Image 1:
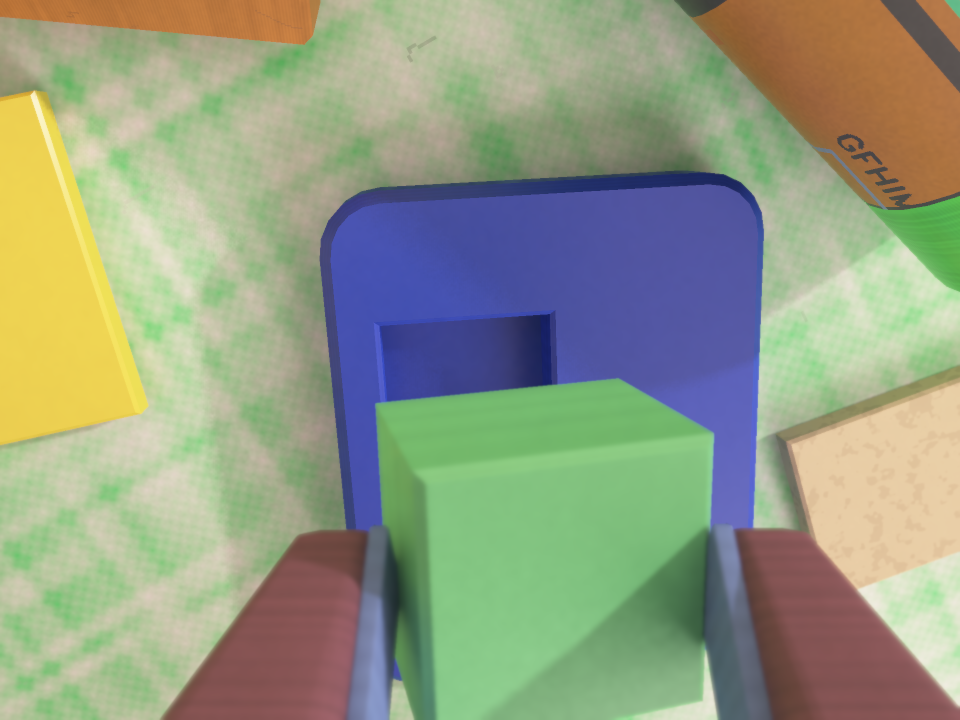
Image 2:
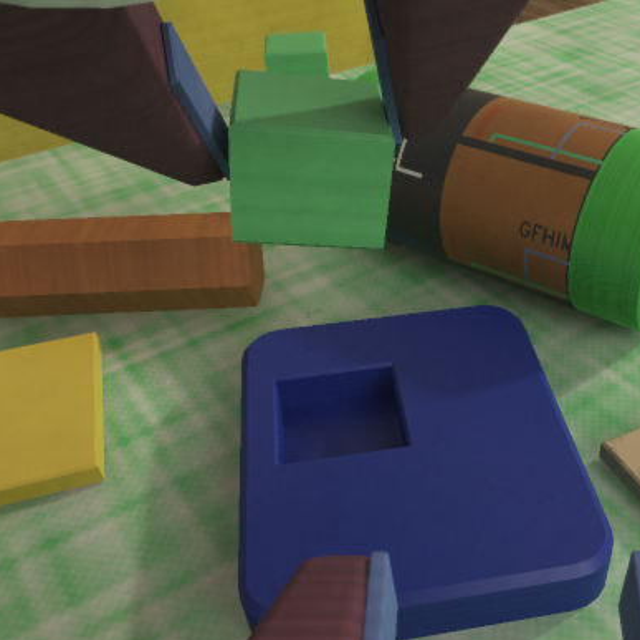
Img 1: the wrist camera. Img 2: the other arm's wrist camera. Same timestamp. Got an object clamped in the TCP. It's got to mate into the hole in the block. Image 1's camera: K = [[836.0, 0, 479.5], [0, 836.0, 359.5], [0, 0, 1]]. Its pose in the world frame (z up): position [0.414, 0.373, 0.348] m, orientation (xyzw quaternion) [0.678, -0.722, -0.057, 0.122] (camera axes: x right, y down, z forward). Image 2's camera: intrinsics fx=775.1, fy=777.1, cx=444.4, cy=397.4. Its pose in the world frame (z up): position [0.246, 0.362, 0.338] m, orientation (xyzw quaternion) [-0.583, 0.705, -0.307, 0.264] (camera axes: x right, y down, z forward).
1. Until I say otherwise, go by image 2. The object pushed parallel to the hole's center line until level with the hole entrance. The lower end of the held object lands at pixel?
(334, 400)

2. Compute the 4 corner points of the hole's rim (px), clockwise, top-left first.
(275, 378), (390, 363), (407, 443), (278, 462)

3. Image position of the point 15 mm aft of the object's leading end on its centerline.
(310, 133)

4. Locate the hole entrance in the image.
(338, 409)

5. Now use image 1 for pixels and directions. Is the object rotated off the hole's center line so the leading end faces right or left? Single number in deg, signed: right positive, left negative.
-10

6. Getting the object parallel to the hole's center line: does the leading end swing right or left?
Right

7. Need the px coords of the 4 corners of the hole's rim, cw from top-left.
(379, 327), (550, 315), (555, 474), (392, 488)

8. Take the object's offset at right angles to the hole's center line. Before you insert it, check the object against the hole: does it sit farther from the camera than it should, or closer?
Closer

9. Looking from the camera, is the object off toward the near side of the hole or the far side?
Near side

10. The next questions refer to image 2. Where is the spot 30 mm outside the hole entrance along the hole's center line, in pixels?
(322, 297)

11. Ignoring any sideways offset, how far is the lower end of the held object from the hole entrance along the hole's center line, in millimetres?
46.5 mm

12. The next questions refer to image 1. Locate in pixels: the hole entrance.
(470, 403)

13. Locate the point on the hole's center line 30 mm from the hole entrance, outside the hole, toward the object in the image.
(491, 474)

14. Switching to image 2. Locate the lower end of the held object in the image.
(307, 213)

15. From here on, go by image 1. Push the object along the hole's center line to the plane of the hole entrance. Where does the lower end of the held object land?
(465, 384)

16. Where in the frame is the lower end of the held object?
(501, 505)

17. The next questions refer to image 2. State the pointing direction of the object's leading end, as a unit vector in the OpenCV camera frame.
[-0.15, 0.76, 0.63]

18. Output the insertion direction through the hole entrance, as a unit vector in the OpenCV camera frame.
[0.01, 0.74, 0.67]

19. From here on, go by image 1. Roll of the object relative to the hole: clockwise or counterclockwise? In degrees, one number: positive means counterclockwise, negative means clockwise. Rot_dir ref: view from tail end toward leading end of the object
-1

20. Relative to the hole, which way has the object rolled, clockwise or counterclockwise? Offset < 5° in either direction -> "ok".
ok

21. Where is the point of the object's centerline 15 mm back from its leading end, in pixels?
(550, 569)

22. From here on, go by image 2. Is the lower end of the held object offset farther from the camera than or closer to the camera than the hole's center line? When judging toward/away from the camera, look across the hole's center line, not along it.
Farther

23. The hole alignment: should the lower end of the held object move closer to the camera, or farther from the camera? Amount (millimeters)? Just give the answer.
3.2 mm closer
